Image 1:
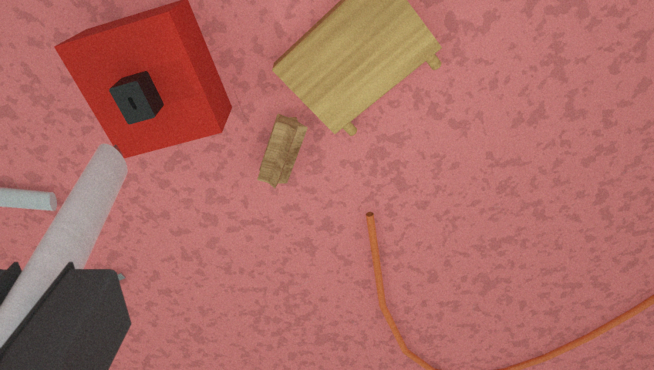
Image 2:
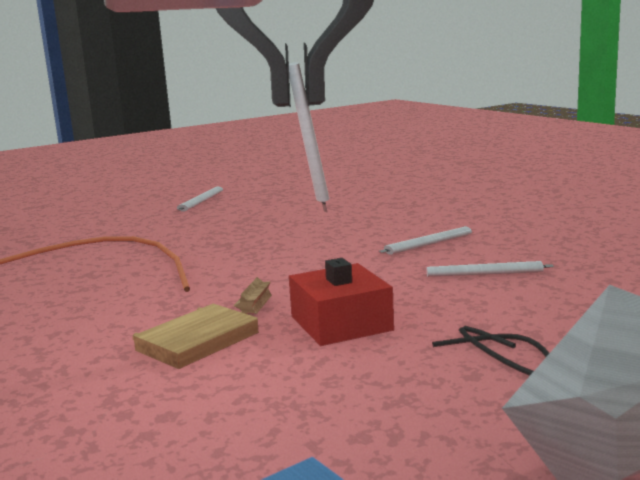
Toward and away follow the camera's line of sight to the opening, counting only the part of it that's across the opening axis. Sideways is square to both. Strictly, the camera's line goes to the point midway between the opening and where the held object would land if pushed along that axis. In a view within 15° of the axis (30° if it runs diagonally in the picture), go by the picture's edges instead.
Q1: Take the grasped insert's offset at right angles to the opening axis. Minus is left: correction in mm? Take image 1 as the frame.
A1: -6 mm

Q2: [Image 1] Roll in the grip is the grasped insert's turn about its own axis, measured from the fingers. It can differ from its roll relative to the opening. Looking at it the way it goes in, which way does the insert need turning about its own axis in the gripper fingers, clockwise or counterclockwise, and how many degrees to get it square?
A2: 17° clockwise

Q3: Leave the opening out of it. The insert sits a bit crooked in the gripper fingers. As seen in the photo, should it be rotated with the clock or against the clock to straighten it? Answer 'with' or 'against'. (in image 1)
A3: with

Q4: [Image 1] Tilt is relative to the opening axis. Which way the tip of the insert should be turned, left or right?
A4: It should be turned to the right.

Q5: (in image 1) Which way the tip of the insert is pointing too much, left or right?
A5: It points too much to the left.

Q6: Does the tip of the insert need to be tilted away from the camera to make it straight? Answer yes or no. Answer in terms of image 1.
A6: no

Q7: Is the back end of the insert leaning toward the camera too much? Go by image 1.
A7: Yes

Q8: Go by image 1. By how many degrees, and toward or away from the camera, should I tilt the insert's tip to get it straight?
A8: 8 degrees, toward the camera.
